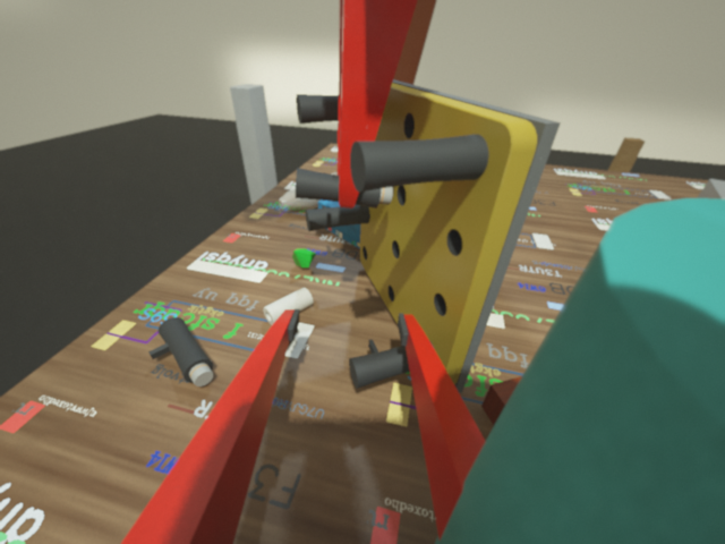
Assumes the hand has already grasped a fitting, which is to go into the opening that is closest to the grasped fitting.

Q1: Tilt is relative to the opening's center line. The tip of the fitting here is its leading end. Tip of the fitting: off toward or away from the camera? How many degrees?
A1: Toward, 9.1°
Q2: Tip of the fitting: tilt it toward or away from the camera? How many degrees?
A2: Away, 9.1°
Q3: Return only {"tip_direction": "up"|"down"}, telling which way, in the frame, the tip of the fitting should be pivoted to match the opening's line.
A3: {"tip_direction": "up"}
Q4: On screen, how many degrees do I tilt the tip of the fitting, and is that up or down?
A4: 13.4°, up
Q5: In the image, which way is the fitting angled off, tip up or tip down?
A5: Tip down
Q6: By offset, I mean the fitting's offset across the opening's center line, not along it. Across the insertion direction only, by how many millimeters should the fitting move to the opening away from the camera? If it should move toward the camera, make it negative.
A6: -3 mm
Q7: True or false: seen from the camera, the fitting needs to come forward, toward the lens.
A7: True
